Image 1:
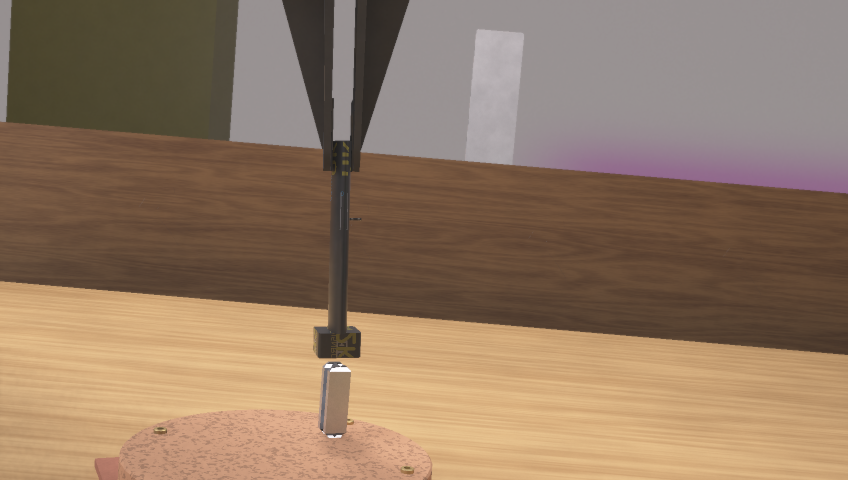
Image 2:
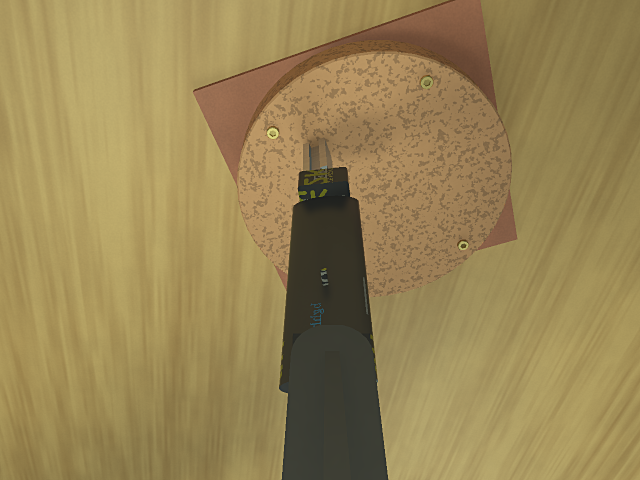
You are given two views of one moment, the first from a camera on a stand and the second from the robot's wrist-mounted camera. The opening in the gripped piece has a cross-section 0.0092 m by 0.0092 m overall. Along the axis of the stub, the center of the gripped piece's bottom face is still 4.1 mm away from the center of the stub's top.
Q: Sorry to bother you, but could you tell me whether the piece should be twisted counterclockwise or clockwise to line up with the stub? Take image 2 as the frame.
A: Counterclockwise
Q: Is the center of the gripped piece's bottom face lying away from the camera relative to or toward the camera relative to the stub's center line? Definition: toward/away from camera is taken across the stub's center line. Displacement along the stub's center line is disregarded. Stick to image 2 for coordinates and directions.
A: away
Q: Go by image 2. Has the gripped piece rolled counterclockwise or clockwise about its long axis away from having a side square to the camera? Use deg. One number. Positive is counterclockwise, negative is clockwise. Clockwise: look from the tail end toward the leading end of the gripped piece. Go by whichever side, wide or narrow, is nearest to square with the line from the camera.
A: 6
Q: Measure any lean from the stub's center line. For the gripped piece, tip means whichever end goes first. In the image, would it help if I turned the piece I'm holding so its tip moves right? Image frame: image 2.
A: No
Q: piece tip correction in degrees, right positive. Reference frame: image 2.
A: -2
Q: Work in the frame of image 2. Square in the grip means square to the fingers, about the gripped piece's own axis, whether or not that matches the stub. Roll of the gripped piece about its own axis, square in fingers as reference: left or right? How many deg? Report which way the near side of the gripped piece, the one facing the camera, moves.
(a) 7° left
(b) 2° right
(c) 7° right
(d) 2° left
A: a
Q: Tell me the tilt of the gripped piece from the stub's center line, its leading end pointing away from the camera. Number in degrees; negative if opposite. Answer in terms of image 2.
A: -3
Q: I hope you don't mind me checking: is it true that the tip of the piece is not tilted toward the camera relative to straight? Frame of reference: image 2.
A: No
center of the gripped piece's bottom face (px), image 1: (336, 354)
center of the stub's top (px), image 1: (337, 363)
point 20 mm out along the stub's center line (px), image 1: (341, 311)
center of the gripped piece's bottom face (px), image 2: (325, 189)
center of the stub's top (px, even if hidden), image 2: (319, 182)
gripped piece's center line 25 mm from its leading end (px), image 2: (326, 233)
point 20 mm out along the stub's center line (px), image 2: (320, 212)
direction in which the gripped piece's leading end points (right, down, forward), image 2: [0.00, -0.59, 0.81]
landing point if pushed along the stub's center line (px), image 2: (325, 183)
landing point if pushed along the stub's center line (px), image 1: (335, 364)
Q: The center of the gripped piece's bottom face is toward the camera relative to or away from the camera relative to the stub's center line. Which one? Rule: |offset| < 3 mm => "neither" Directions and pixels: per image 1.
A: neither
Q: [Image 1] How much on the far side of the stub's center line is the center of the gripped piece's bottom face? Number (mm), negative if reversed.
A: -2.0
